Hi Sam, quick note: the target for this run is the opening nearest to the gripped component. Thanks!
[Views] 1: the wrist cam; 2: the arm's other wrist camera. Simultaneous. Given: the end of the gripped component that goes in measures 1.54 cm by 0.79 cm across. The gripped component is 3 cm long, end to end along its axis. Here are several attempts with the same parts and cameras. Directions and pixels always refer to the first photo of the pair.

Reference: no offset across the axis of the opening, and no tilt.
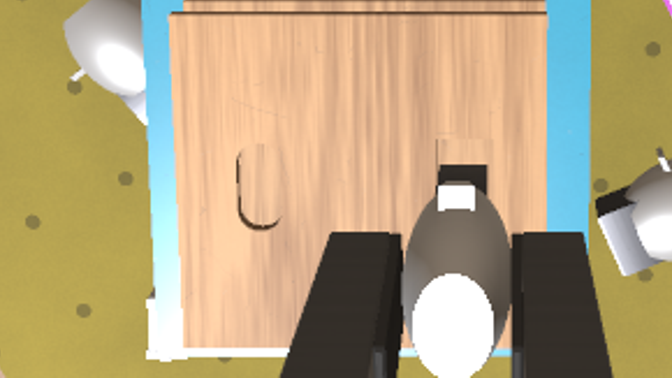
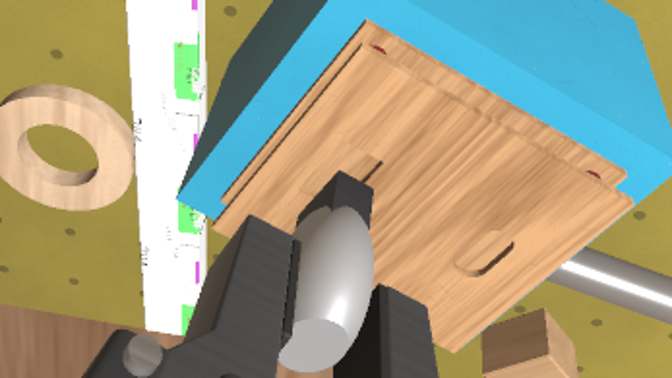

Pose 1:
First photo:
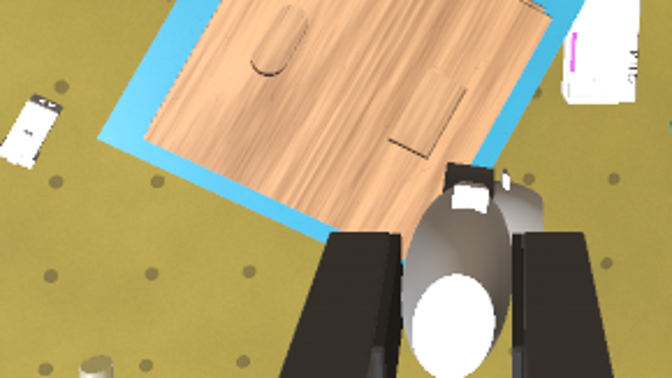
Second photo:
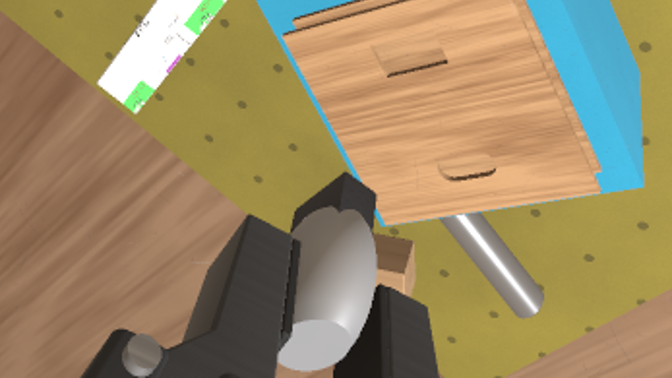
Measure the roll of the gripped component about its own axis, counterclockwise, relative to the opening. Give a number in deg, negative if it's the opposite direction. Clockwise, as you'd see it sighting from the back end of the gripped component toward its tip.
22

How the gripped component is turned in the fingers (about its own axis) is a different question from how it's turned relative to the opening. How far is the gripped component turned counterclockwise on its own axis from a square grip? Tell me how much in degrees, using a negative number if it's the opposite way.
-9

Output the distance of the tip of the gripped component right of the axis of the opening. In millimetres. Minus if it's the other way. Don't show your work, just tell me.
2
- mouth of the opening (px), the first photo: (427, 114)
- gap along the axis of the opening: 48 mm

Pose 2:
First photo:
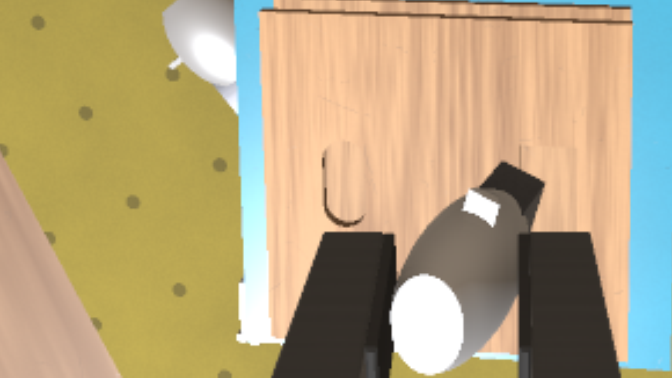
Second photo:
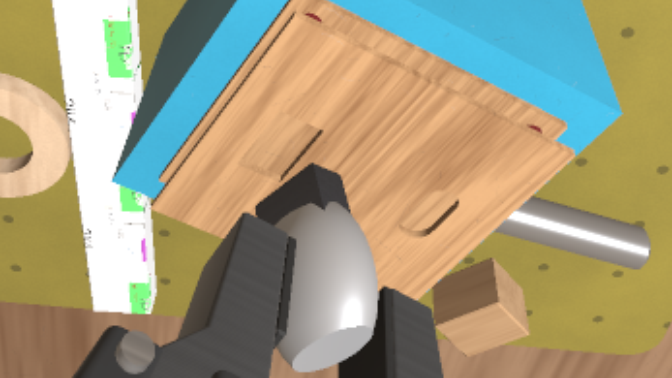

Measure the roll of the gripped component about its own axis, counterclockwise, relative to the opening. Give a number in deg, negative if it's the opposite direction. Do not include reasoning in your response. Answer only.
-16

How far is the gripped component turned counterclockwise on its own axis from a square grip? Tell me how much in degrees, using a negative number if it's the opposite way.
-16

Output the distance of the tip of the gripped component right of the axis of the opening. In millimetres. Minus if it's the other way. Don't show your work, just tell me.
-5
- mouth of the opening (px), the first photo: (548, 194)
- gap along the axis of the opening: 7 mm
